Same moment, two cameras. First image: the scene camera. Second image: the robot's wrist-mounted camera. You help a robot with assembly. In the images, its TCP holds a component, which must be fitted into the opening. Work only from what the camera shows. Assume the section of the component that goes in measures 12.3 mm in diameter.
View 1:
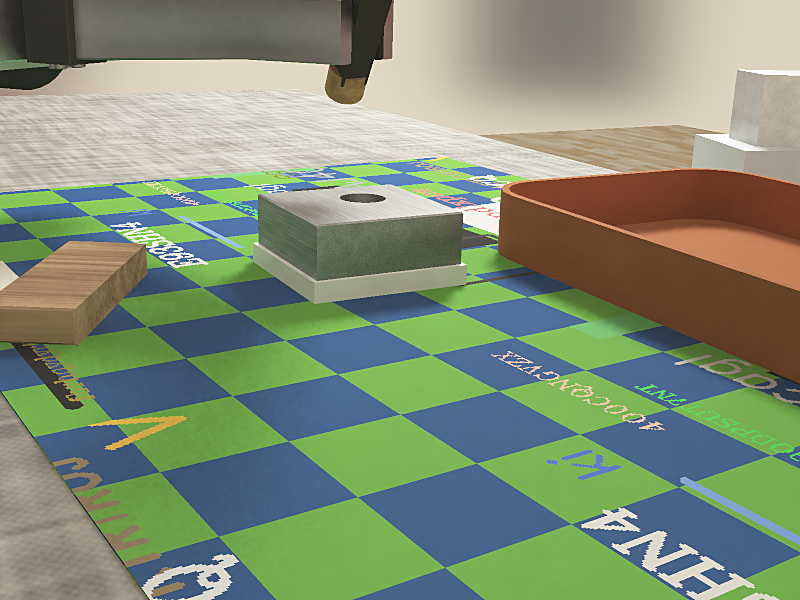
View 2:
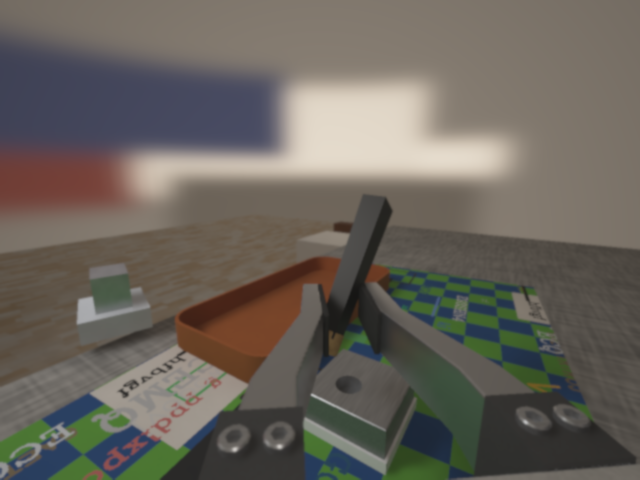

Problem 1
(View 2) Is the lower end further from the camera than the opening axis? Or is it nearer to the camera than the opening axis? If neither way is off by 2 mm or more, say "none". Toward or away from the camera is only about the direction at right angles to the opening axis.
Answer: Nearer
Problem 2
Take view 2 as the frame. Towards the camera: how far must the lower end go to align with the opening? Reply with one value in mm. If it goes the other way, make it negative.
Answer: -16.4
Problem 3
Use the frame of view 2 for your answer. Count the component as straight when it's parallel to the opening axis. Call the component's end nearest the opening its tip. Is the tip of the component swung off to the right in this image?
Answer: No.
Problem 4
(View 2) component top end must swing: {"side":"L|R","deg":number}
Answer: {"side":"L","deg":19}
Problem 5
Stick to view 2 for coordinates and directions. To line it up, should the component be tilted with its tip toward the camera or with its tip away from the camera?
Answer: Tilt it 28° with its tip away from the camera.
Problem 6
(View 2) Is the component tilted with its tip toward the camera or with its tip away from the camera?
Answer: It's tilted 28° with its tip toward the camera.
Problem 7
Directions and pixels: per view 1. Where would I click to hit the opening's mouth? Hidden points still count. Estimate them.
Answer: (362, 198)
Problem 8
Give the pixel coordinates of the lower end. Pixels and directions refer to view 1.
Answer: (343, 92)
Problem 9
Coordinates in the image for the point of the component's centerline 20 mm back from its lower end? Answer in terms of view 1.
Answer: (356, 39)
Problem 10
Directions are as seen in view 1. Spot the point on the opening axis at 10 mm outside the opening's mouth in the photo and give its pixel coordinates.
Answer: (363, 165)
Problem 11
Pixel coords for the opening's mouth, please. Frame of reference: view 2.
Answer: (348, 384)
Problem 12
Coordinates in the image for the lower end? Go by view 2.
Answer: (324, 351)
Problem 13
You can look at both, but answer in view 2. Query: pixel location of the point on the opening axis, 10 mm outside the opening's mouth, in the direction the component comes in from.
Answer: (349, 367)
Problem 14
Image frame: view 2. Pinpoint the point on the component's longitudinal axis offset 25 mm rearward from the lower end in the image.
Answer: (343, 299)
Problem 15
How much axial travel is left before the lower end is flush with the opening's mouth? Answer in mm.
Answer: 29.4 mm
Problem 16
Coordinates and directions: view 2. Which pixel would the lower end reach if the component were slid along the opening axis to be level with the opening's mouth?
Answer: (323, 406)
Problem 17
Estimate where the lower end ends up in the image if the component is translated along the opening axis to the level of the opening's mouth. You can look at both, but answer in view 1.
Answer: (342, 185)
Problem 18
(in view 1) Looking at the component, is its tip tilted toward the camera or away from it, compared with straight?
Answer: away
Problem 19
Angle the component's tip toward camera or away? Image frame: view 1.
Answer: toward
